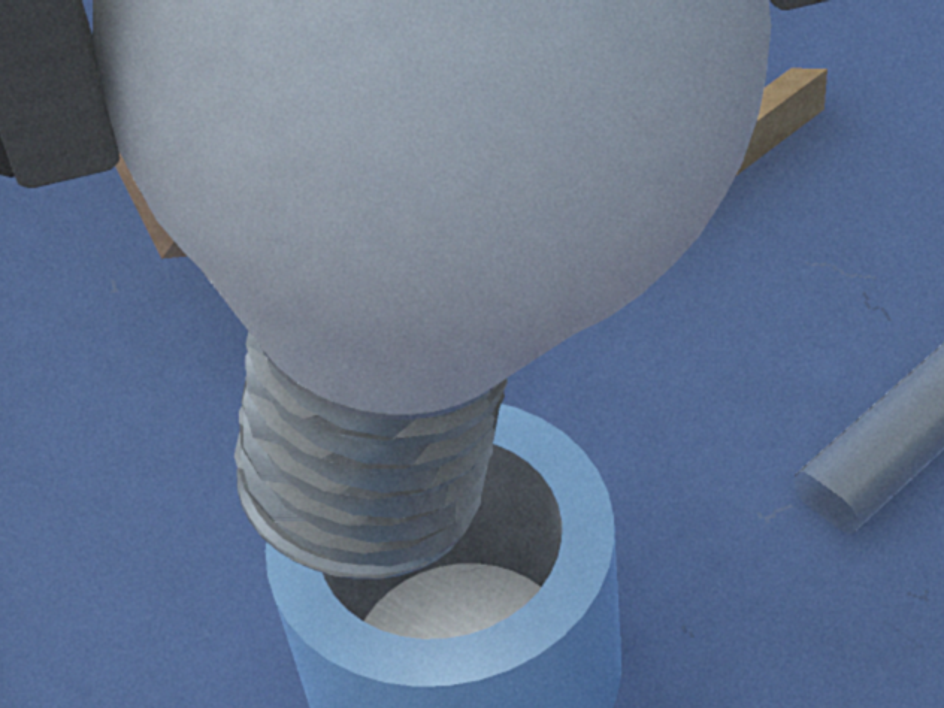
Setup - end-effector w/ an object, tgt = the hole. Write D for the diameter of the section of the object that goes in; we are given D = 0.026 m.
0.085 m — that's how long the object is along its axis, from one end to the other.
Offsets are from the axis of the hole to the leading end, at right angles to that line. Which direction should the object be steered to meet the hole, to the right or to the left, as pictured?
It should be steered to the right.
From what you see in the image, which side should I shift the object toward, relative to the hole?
The right
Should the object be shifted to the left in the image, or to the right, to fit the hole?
It should be shifted to the right.
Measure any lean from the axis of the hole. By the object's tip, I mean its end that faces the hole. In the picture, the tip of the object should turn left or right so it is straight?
right
